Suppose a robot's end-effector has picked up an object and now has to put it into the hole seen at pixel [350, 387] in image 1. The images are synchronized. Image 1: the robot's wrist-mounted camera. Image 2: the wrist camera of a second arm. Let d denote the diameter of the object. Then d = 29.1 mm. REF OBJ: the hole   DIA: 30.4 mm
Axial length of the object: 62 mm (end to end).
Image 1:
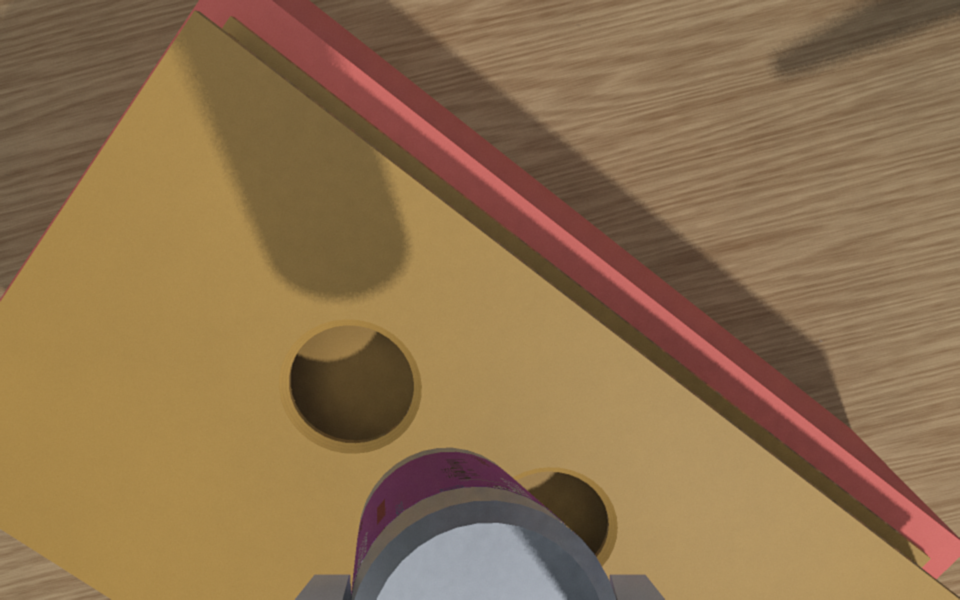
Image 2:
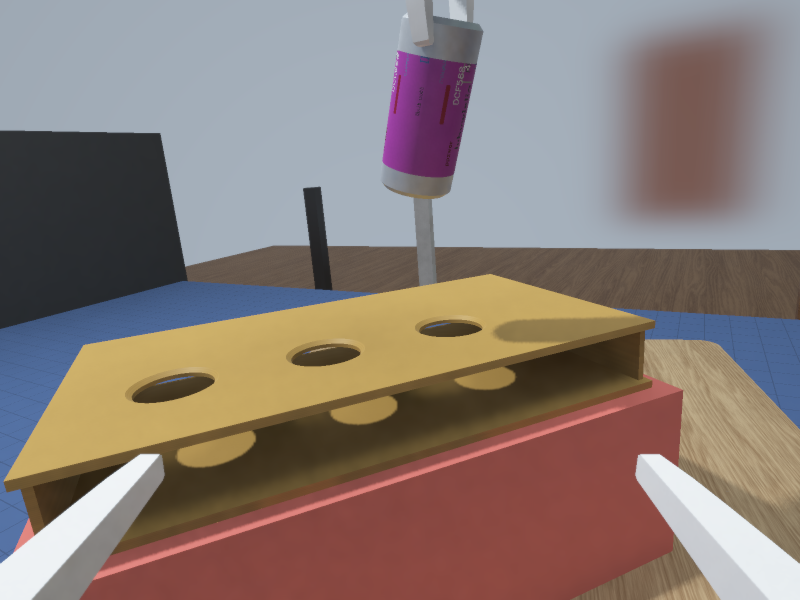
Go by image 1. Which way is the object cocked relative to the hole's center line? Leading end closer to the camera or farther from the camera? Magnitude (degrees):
farther, 19.7°
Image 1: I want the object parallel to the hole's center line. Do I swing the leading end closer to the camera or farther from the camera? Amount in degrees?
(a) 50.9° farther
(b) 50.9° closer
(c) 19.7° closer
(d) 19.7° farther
c
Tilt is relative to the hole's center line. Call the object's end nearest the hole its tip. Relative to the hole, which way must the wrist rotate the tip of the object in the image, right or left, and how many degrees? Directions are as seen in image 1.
Right, 2.0 degrees
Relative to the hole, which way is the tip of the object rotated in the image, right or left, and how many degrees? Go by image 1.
Left, 2.0 degrees
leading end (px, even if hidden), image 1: [444, 532]
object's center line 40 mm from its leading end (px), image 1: [467, 592]
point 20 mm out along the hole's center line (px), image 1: [337, 420]
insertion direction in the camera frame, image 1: [0.00, -0.26, 0.97]
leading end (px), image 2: [414, 188]
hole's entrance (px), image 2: [450, 325]
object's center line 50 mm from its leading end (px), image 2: [437, 54]
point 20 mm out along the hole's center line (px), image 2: [448, 284]
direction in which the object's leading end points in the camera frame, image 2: [-0.15, 0.86, 0.48]
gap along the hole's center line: 66 mm
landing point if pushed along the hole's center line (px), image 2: [425, 342]
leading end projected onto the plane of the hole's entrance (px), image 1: [455, 392]
